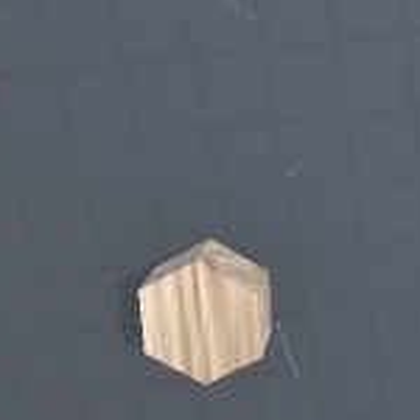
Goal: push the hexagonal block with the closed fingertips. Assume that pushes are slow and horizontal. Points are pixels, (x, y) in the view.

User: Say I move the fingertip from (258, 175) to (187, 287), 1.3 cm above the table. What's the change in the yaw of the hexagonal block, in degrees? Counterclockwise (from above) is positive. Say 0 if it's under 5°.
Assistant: 30
